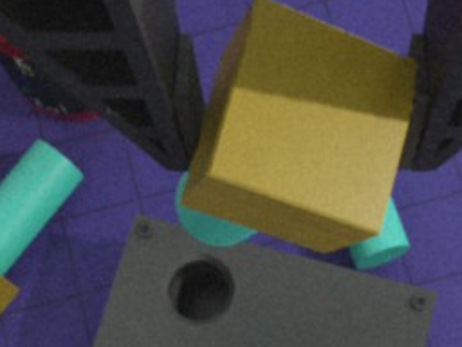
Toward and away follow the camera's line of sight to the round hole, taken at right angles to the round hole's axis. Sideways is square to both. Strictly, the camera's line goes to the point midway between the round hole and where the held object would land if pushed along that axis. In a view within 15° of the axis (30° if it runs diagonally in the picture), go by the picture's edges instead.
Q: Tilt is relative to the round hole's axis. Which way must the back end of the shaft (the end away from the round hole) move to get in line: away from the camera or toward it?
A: Away from the camera

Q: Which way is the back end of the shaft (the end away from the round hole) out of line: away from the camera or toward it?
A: Toward it

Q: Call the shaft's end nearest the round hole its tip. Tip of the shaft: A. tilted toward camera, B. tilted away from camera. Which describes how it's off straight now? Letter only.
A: B

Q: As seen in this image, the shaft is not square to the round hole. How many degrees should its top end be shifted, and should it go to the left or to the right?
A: 12 degrees, to the left

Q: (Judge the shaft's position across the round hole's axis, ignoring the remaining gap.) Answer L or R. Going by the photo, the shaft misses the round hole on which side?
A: R

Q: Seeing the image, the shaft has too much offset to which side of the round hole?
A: The right

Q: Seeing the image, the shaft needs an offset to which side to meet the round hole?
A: The left
